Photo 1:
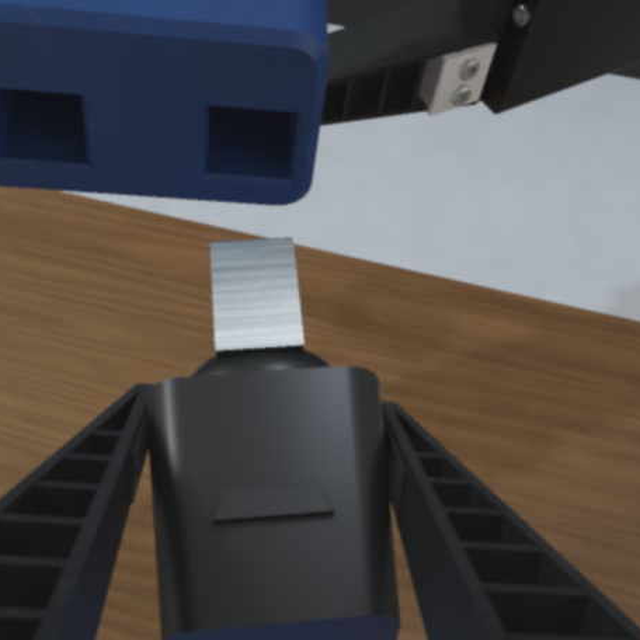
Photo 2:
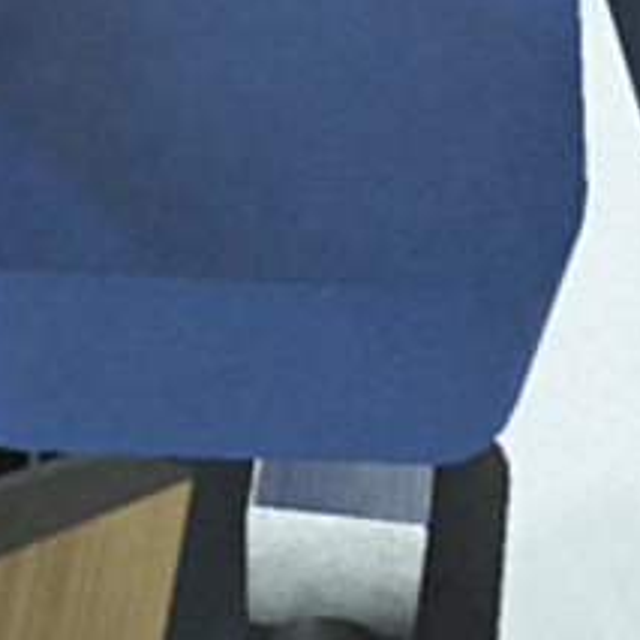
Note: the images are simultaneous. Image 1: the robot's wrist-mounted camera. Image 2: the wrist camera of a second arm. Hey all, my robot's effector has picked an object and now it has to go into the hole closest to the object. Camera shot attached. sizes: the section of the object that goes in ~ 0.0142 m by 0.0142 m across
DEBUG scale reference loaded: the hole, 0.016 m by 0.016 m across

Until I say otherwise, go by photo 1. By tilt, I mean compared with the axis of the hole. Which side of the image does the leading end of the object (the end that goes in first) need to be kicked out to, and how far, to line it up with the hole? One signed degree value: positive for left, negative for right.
-4.5°
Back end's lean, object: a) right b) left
a
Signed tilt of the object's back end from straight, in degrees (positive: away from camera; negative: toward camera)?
+3.0°
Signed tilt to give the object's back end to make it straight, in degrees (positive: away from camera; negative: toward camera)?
-3.0°
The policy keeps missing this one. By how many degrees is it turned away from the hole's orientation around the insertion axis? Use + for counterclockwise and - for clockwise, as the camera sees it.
5.5°
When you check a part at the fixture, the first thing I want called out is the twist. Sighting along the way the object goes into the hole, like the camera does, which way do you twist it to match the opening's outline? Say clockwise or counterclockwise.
clockwise
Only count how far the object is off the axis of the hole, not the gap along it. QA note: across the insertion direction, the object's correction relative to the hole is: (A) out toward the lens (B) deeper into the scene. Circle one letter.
A
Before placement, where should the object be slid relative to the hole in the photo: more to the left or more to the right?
It should be slid more to the left.
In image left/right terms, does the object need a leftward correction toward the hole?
Yes
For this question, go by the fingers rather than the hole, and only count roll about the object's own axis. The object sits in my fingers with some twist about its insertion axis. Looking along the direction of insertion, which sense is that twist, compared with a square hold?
Counterclockwise
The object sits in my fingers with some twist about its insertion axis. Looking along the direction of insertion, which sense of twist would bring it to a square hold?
Clockwise
